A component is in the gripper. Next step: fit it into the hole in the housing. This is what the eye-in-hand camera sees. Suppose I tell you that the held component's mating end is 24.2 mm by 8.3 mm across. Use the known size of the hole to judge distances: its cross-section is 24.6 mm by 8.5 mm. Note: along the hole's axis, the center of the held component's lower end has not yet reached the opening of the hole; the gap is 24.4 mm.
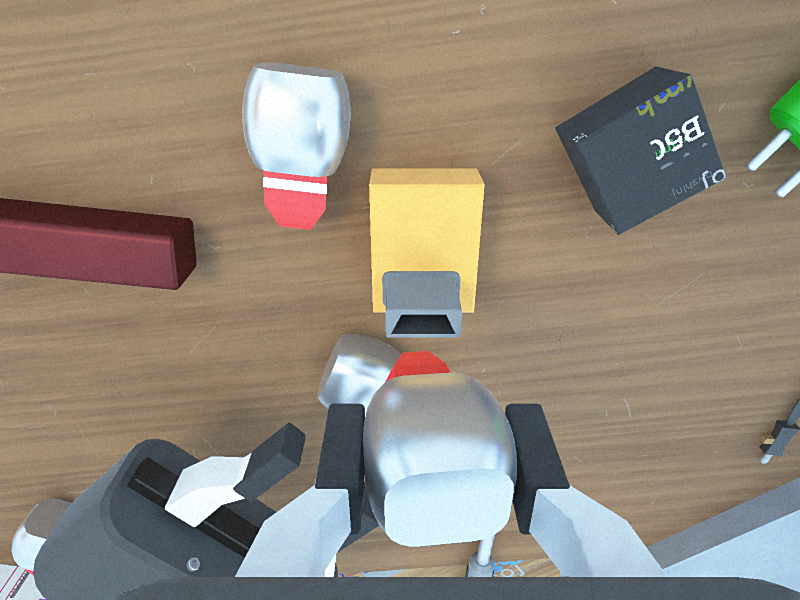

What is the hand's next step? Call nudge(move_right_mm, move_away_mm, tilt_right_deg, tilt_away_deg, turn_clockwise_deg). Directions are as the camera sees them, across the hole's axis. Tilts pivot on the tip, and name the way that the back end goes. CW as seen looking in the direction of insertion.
nudge(3.6, 2.9, -6, 0, 0)

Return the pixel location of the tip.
(415, 356)

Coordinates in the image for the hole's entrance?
(423, 324)

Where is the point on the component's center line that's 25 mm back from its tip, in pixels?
(426, 407)

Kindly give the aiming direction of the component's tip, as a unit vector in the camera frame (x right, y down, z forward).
[-0.10, -0.49, 0.86]

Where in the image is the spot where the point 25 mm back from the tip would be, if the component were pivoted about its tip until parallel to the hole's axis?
(417, 408)

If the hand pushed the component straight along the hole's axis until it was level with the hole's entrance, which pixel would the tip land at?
(413, 318)
